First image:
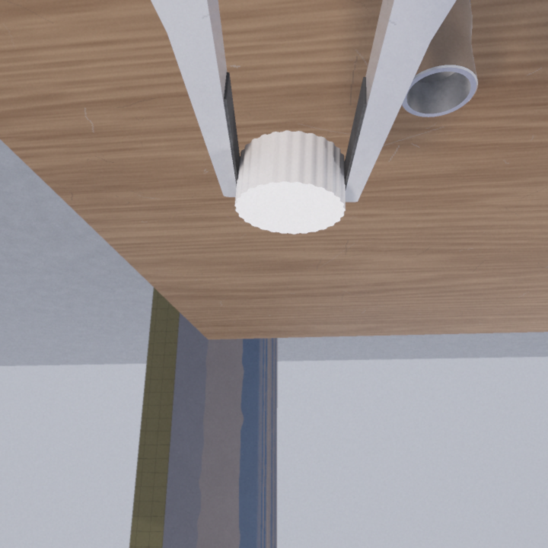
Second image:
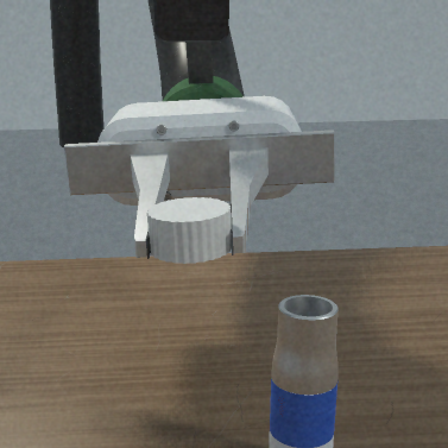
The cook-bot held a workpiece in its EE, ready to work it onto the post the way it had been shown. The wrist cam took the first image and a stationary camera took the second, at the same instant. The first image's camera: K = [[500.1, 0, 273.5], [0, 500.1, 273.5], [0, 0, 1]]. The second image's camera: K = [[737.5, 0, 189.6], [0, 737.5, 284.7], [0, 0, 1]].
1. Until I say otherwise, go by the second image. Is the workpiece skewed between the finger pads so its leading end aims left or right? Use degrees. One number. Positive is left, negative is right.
0

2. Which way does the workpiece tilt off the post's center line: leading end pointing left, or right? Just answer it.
right

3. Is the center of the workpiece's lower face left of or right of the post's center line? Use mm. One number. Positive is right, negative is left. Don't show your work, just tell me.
-41

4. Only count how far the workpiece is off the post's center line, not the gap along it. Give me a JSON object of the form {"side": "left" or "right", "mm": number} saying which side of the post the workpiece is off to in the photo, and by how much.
{"side": "left", "mm": 41}
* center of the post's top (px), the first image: [438, 93]
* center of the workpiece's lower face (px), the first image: [291, 163]
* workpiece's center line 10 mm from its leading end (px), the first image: [290, 196]
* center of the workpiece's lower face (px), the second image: [191, 248]
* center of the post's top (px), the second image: [308, 306]
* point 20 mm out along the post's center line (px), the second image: [311, 252]
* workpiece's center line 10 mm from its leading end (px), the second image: [189, 220]
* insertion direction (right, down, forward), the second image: [0.01, 0.92, 0.39]
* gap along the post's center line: 22 mm
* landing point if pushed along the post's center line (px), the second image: [191, 306]
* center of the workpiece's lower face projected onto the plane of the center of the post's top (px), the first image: [291, 96]

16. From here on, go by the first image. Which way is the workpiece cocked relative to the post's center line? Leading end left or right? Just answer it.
right

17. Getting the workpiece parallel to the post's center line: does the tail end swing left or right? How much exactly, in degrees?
right, 3°
